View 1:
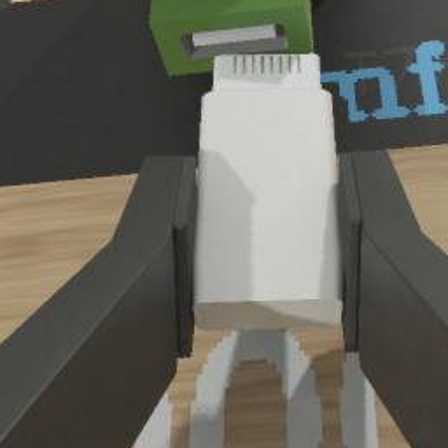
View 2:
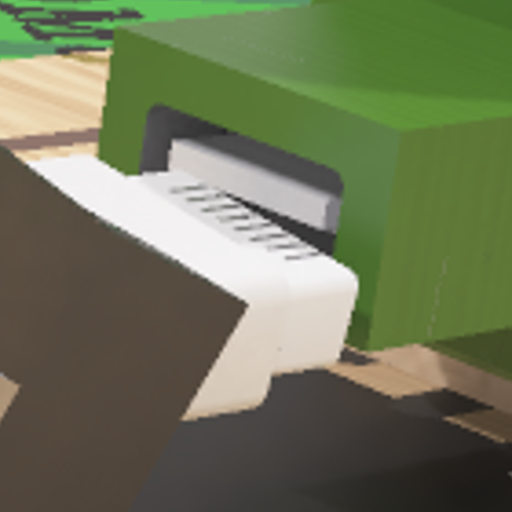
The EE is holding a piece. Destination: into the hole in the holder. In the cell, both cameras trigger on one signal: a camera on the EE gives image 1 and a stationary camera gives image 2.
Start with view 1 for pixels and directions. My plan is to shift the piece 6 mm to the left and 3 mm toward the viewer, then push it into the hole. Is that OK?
No. Turn the piece 8 degrees anticlockwise, as seen from its tail end. Then make that move, and push it straight in.
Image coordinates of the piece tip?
(266, 65)
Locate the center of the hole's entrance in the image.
(234, 41)
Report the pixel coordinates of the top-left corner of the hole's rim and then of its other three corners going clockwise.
(178, 34), (283, 23), (288, 48), (186, 59)
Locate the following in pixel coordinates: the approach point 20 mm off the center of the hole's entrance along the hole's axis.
(232, 147)
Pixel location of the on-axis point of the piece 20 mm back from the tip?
(267, 174)
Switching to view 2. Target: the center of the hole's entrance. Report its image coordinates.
(238, 186)
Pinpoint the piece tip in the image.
(256, 266)
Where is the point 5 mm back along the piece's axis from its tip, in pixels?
(203, 274)
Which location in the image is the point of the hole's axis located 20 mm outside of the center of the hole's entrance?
(23, 216)
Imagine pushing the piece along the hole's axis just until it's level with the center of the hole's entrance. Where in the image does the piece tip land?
(286, 261)
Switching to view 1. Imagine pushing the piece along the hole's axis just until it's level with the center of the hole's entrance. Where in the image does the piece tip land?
(266, 51)
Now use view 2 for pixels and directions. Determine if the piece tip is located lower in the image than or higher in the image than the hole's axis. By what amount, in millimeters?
5 mm lower
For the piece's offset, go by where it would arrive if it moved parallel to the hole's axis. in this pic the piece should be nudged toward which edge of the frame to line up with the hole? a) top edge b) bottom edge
a
